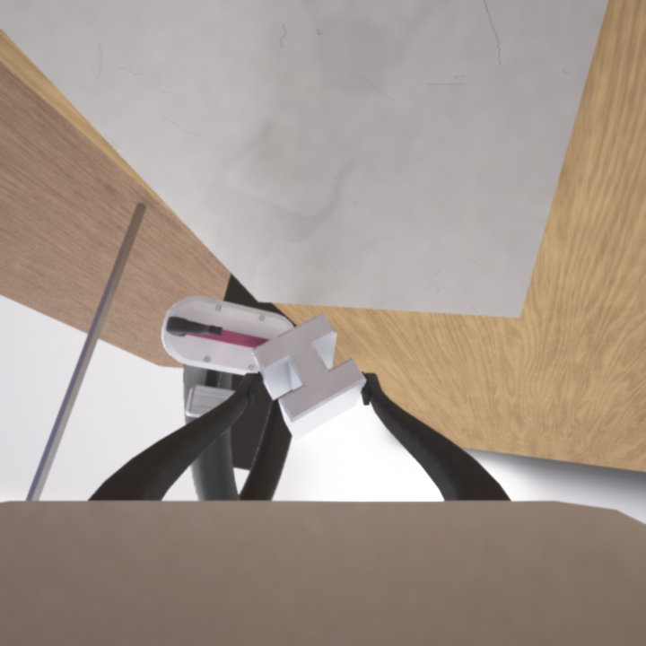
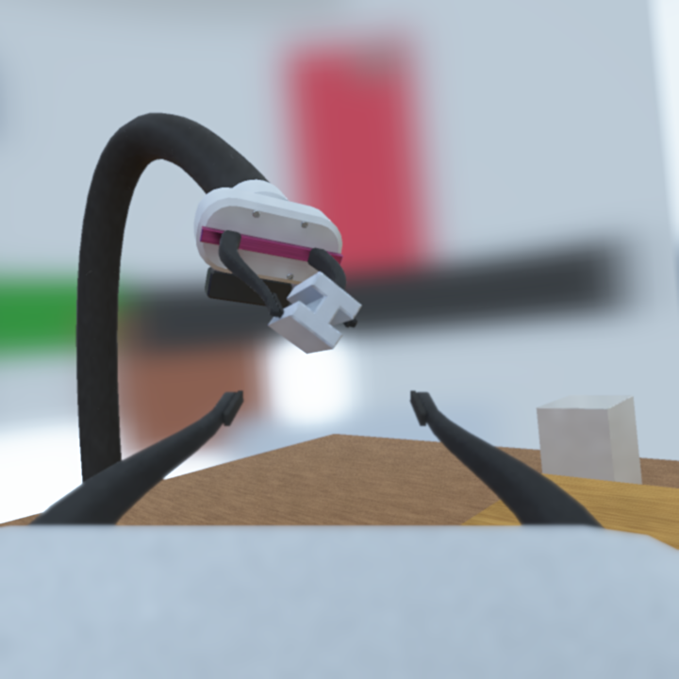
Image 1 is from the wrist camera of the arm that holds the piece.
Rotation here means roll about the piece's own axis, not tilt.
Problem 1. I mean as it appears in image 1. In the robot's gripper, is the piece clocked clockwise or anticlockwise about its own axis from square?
anticlockwise
